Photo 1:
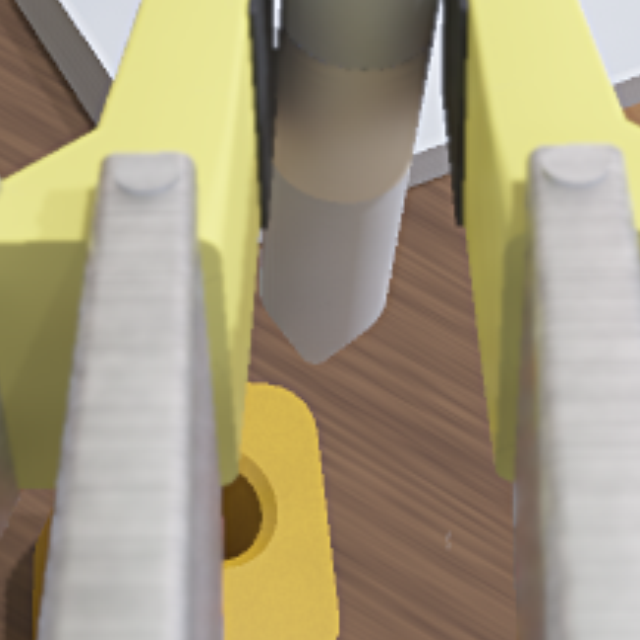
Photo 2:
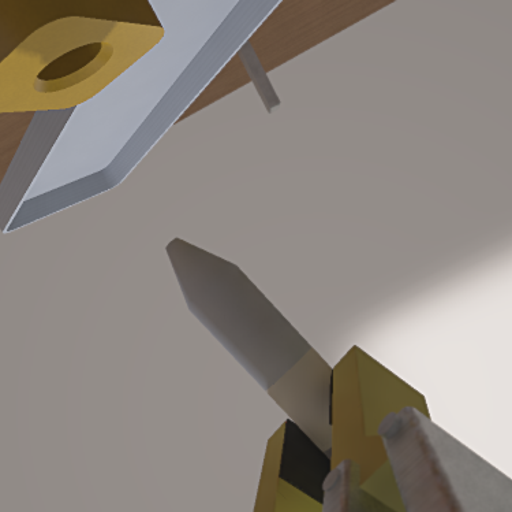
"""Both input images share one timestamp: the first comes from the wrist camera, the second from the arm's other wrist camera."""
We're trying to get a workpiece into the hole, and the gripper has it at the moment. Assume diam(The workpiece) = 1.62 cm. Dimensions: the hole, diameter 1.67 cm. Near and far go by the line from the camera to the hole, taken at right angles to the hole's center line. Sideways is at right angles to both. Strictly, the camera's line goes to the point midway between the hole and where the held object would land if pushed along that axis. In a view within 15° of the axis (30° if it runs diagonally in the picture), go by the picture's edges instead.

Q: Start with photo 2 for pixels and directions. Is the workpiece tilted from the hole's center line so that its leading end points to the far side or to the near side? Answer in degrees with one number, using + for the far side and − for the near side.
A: 8

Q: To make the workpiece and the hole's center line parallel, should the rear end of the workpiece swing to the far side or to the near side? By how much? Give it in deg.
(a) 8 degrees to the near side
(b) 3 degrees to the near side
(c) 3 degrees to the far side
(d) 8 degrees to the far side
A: d

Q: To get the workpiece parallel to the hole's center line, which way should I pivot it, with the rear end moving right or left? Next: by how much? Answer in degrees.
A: 13 degrees left

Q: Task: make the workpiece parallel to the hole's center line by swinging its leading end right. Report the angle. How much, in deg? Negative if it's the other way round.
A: 13
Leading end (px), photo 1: [314, 350]
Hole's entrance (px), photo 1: [214, 503]
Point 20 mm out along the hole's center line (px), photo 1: [254, 437]
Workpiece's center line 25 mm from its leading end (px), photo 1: [329, 236]
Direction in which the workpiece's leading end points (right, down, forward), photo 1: [-0.08, 0.70, 0.71]
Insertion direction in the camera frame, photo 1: [-0.34, 0.67, 0.65]
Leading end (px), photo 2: [171, 243]
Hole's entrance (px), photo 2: [73, 68]
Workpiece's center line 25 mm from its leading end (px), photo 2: [242, 319]
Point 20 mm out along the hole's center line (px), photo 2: [121, 149]
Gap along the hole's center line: 44 mm
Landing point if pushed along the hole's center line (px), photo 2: [70, 69]
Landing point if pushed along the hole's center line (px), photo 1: [218, 506]

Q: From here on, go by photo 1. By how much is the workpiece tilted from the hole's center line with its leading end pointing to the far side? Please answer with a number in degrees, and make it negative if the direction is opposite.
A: 8

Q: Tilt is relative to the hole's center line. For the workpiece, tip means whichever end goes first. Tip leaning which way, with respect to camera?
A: Away from the camera.
